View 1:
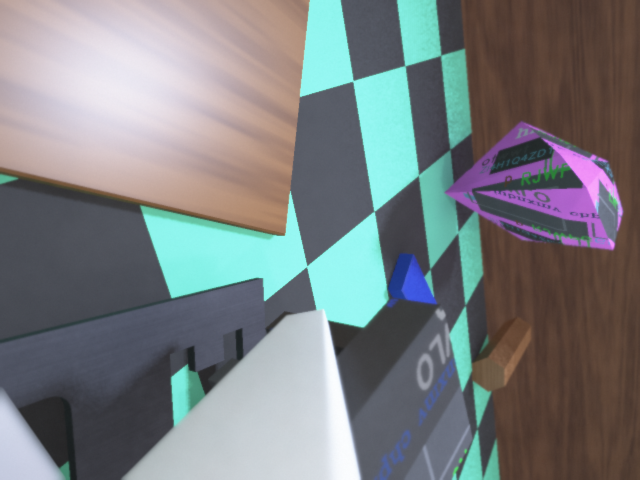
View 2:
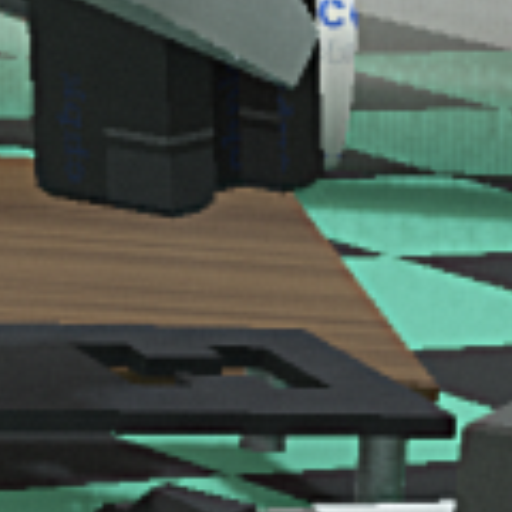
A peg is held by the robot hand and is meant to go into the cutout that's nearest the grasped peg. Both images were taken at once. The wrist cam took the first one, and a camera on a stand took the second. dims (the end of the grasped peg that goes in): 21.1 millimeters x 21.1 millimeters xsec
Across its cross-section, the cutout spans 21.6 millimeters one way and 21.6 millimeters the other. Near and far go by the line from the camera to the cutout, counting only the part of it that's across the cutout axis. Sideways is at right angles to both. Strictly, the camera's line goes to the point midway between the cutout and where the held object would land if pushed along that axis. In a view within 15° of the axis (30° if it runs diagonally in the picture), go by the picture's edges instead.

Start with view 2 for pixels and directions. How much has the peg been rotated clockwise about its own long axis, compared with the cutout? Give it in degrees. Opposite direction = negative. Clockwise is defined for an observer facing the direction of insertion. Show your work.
Across its leading end, its midline runs from (112, 207) to (247, 177)
Matched to the cutout, that would run from (94, 202) to (265, 182)
So it's rolled about 23° anticlockwise
=> -23

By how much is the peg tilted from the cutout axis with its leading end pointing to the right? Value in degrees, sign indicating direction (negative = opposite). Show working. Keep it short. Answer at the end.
Leading end at (180, 192)
10 mm back along its center line: (176, 97)
If it were straight, that would be at (189, 97)
The difference has a component of 12.7 px to the left
At about 9.69 px/mm, that's 12.7 / 9.69 = 1.3 mm
Its tail end leans asin(1.3 / 10) = 7° that way, so its leading end points to the right
=> 7

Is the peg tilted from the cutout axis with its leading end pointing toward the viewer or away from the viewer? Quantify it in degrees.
Away, 3°

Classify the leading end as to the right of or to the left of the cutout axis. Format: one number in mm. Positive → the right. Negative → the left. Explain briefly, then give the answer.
Leading end at (180, 192), cutout at (199, 365)
Gap along the axis ≈ 17.1 mm
Pushed straight in, it lands at (165, 355)
Its miss has a component of 35.3 px to the left
Scale that way ≈ 9.69 px/mm
Offset = 35.3 / 9.69 = 3.6 mm
=> -3.6

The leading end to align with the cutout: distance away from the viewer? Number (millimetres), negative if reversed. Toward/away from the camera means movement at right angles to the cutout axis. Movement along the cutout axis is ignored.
-4.0

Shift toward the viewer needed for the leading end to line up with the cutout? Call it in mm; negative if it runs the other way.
4.0

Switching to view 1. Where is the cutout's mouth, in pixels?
(211, 386)

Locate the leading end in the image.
(263, 383)

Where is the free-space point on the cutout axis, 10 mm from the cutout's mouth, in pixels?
(244, 395)

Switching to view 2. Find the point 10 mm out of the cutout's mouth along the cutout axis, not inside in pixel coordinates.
(208, 269)

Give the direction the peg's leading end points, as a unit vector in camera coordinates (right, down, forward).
[0.03, 0.99, 0.12]

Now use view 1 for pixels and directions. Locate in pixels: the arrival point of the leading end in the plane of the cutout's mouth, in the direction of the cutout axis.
(203, 368)
